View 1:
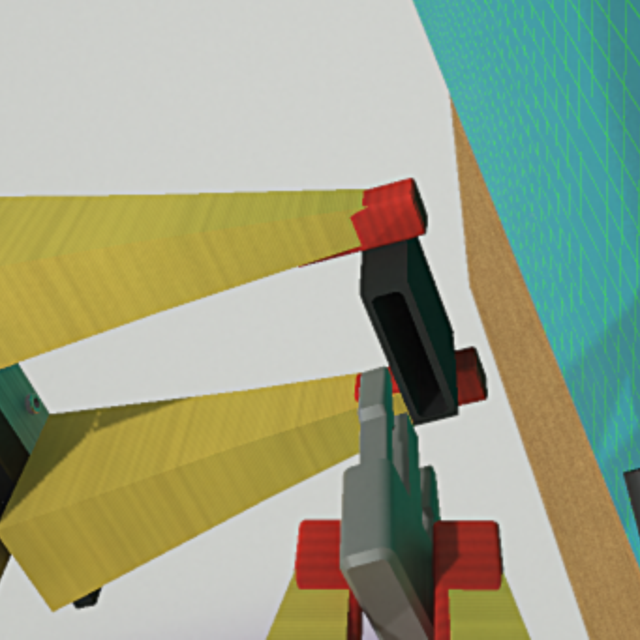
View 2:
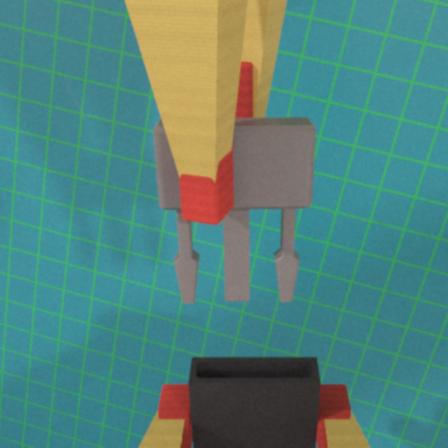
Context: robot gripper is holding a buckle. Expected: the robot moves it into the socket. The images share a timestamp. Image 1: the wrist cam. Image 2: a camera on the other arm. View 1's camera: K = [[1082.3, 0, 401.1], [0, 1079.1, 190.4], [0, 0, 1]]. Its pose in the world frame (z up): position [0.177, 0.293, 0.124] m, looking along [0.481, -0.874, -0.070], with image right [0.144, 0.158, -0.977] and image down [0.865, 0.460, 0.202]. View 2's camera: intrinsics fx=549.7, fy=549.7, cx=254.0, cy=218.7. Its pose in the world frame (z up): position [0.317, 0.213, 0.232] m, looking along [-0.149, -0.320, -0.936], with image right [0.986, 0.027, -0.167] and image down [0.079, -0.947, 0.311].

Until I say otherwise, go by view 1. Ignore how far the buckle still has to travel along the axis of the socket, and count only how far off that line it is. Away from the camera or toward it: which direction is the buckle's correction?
Away from the camera.

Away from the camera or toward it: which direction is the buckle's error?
Toward the camera.

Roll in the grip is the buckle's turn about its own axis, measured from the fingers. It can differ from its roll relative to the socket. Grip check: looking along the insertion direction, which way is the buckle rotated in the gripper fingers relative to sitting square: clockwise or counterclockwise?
Counterclockwise

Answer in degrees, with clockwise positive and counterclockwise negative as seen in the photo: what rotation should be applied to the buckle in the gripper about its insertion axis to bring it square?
+20°

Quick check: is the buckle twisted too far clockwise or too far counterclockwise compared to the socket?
counterclockwise

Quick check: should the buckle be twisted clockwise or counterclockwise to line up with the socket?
clockwise

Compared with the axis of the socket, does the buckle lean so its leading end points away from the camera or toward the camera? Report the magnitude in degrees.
0°

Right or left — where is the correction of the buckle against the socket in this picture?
Right

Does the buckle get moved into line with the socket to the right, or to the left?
right
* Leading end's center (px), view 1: (399, 426)
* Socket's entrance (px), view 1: (410, 356)
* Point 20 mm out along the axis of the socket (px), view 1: (411, 430)
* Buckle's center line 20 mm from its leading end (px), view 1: (402, 516)
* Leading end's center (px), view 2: (237, 297)
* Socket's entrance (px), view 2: (254, 369)
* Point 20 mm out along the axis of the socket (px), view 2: (254, 305)
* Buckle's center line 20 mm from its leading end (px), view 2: (236, 219)
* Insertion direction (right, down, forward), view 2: [0.00, 0.88, 0.47]
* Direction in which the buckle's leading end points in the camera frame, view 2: [0.00, 0.90, 0.45]
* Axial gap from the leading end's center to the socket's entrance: 0.023 m
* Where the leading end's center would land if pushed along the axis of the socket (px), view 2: (238, 371)
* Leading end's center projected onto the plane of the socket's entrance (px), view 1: (400, 341)

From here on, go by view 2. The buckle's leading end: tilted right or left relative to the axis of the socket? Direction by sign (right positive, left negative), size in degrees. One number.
0
